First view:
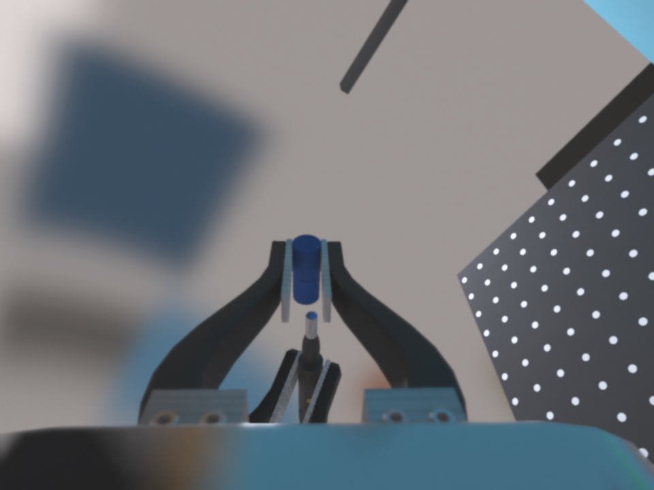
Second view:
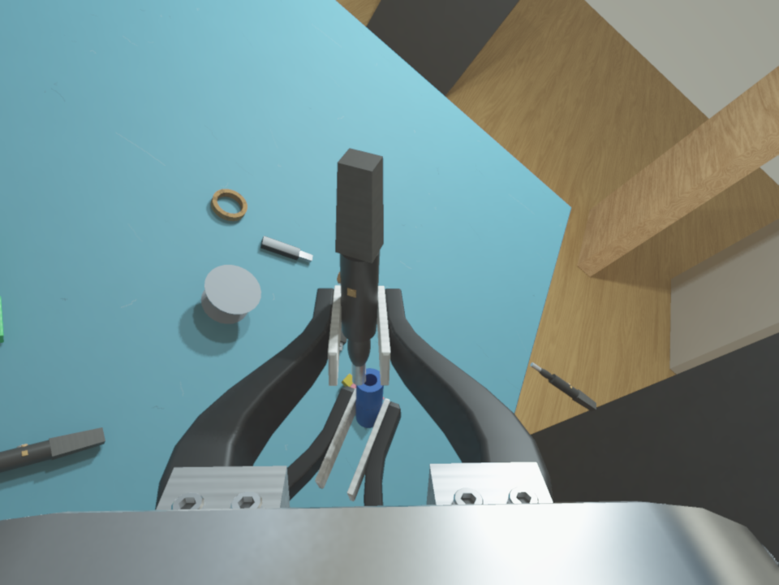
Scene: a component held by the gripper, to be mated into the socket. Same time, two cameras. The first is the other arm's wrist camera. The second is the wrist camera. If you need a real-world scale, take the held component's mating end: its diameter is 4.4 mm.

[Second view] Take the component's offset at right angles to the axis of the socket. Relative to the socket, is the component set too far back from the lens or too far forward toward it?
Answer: Too far forward toward the lens, 4 mm.
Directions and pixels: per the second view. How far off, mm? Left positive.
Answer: 4 mm
